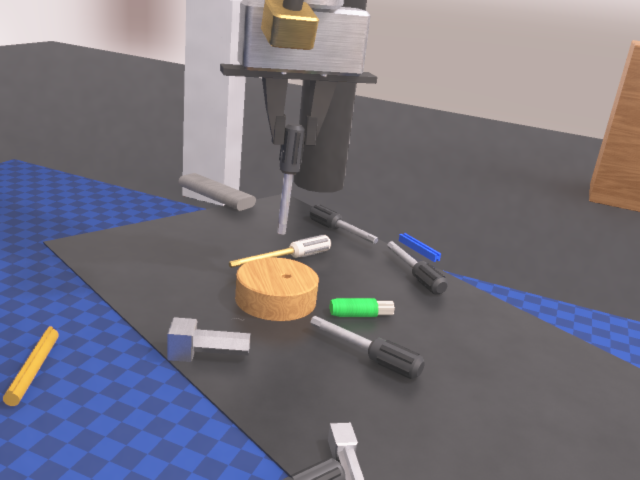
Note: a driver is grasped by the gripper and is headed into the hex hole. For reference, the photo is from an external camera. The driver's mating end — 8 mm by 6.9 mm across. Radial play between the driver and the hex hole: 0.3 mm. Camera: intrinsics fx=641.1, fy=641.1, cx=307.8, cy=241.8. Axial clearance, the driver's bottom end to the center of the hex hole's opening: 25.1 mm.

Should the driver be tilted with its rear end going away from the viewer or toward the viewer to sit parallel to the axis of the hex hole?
Toward
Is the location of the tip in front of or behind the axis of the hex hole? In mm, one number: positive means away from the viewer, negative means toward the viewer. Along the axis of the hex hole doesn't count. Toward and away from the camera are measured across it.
+33.5
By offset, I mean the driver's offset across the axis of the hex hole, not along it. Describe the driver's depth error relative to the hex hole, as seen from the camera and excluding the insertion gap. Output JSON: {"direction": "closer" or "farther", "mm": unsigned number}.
{"direction": "farther", "mm": 33.5}
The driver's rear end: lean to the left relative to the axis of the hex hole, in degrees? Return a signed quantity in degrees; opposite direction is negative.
-2
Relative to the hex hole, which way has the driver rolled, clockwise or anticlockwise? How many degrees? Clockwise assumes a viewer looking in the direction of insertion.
Can't tell exactly from this view: probably between 12° clockwise and 41° anticlockwise. A closer look or another angle would help.
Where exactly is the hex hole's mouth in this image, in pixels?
[286, 275]
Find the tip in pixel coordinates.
[281, 233]
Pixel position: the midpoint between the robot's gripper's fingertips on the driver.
[293, 143]
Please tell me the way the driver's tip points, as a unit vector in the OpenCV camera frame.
[-0.13, 0.94, 0.32]
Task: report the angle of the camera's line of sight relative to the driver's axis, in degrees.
72
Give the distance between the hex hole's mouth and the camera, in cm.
56.0 cm
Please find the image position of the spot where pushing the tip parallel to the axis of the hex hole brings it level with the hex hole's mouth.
[278, 258]
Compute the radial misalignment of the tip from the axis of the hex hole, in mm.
34.4
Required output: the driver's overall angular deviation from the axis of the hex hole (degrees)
6
